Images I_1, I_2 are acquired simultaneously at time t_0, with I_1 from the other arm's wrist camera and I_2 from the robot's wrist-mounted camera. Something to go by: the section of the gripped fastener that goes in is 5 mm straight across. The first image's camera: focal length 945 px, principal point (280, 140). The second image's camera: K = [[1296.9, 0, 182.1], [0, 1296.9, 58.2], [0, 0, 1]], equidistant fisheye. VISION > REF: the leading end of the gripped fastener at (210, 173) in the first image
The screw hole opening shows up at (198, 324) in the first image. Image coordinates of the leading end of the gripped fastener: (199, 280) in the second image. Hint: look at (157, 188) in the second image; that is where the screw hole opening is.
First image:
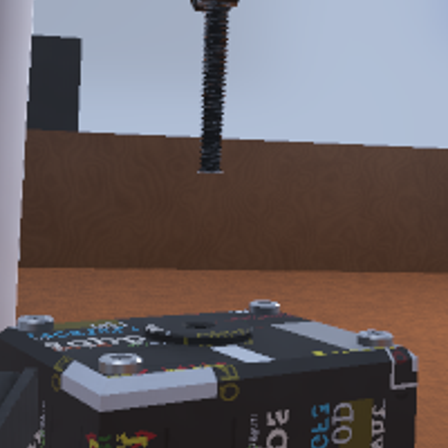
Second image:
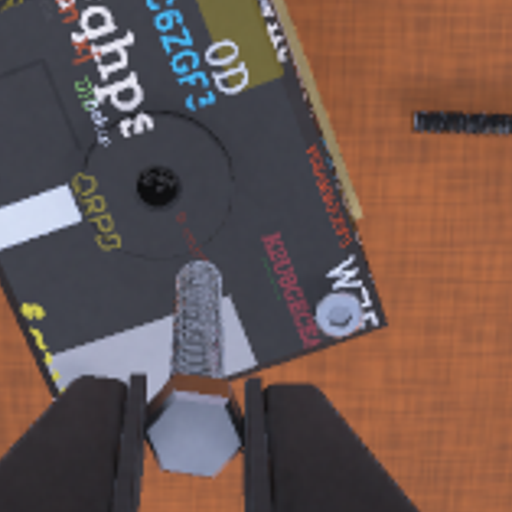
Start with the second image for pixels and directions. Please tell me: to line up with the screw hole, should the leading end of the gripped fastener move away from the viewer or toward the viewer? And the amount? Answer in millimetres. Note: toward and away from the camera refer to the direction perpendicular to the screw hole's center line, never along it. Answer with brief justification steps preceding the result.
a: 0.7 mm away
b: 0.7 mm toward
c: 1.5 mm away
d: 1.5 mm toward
The second image: leading end at (199, 280), screw hole at (157, 188)
The first image: leading end at (210, 173), screw hole at (198, 324)
Let g be the gap along the axis, d the offset away from the second image's camera, and s the offset to the right in the second image
s ≈ 5.8 mm
In the second image it looks 9.3 mm out along the axis: 0.3 g + 0.95 d - 0.06 s = 9.3
In the first image it looks 28.0 mm out along the axis: 0.98 g + 0.01 d + 0.18 s = 28.0
Solving: g = 27.5 mm, d = 1.5 mm
Final answer: d

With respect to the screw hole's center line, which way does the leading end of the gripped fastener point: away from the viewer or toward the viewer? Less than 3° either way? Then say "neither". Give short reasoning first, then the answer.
Leading end at (199, 280)
30 mm back along its center line: (195, 406)
If it were straight, that would be at (195, 406)
The difference has a component of 0.0 px away from the viewer
At about 10.22 px/mm, that's 0.0 / 10.22 = 0.0 mm
Its tail end leans asin(0.0 / 30) = 0° that way
Final answer: neither

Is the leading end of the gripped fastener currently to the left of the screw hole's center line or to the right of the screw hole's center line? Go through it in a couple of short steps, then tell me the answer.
Leading end at (199, 280), screw hole at (157, 188)
Gap along the axis ≈ 27.4 mm
Pushed straight in, it lands at (201, 202)
Its miss has a component of 45.5 px to the right
Scale that way ≈ 7.83 px/mm
Offset = 45.5 / 7.83 = 5.8 mm
Final answer: right

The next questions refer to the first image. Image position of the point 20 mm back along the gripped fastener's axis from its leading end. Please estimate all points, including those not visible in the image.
(214, 66)

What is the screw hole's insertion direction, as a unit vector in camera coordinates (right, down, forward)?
[-0.04, 1.00, -0.02]

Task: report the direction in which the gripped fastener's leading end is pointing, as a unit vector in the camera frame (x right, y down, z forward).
[-0.04, 1.00, -0.02]

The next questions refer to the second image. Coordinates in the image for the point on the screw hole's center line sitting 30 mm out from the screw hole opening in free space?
(145, 273)

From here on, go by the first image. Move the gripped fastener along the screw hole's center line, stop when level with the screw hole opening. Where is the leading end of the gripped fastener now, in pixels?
(203, 319)

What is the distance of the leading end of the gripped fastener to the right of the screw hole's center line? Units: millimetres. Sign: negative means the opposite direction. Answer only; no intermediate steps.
+1.0

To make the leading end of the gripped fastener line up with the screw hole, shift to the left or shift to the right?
left
